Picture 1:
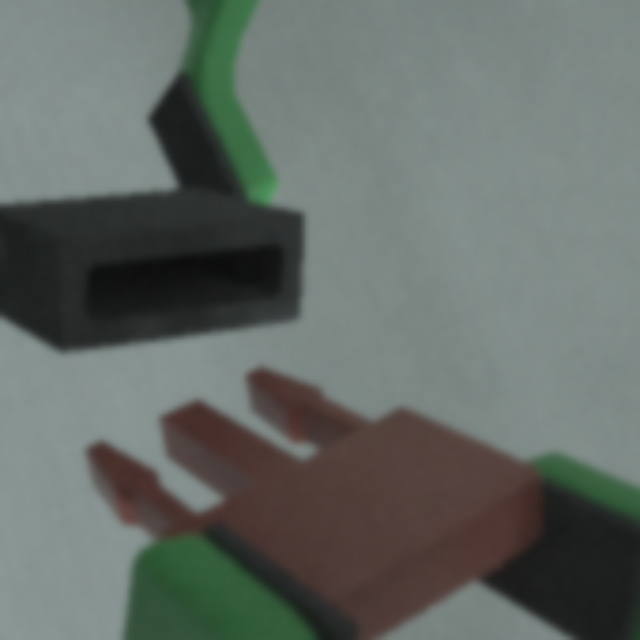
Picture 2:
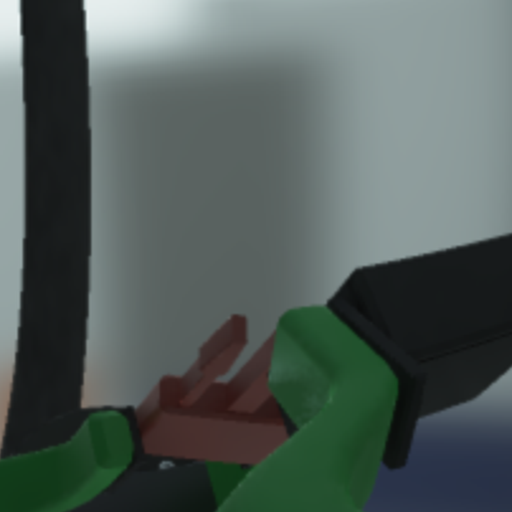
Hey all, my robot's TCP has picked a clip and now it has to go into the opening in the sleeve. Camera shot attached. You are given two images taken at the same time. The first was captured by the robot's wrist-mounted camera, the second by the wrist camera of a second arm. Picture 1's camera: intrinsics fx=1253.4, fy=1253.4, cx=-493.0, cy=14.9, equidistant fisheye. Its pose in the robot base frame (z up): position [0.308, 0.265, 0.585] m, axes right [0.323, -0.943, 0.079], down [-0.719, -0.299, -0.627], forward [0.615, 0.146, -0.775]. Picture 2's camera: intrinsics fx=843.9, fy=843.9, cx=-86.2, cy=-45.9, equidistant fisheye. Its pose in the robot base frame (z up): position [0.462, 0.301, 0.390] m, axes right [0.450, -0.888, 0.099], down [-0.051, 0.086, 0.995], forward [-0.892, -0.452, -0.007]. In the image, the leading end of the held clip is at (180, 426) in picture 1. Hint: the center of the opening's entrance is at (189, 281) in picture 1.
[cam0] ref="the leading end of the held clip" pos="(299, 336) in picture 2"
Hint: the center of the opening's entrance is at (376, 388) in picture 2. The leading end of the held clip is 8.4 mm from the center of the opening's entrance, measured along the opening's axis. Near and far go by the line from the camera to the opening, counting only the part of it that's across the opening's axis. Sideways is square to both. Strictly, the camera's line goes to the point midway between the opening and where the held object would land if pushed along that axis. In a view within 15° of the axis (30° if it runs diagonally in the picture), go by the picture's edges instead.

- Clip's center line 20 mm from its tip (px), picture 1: (261, 479)
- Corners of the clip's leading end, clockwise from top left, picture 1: (83, 447), (262, 364), (270, 405), (92, 488)
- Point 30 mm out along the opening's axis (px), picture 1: (325, 332)
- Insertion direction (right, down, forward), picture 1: [0.01, 0.01, 1.00]
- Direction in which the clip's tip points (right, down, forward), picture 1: [0.04, 0.01, 1.00]
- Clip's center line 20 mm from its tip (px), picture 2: (251, 386)
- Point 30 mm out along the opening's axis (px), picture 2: (298, 457)
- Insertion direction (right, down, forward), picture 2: [0.08, -0.80, -0.60]
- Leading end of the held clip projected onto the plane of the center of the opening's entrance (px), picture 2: (319, 311)
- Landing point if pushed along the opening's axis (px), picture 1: (149, 408)

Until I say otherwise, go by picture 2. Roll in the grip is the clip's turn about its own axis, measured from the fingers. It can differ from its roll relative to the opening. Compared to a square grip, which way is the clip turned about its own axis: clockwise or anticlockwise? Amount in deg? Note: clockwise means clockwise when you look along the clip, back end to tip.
17° anticlockwise

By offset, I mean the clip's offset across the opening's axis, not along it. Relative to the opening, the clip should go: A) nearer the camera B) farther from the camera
A

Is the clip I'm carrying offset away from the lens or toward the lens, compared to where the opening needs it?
It's offset away from the lens.

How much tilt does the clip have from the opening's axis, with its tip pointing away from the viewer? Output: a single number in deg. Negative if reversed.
2

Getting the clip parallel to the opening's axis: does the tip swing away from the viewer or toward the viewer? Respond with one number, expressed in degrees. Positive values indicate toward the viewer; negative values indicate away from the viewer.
2

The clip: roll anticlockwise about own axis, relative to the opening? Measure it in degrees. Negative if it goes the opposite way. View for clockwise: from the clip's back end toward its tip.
17

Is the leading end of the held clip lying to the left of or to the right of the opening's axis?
Left

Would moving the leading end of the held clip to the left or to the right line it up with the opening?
Right

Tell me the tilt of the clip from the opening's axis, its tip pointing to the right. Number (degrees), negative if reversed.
1

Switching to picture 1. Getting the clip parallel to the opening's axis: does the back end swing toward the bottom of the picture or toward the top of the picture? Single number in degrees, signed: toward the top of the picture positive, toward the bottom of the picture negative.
1
